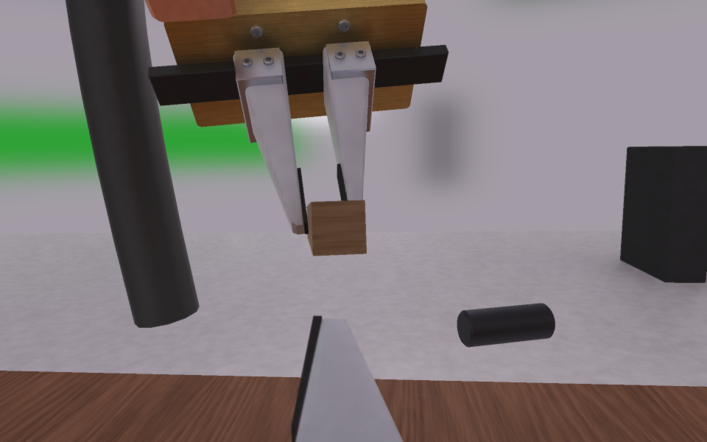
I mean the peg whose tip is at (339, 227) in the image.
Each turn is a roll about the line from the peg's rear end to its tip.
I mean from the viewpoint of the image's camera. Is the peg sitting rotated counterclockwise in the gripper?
no
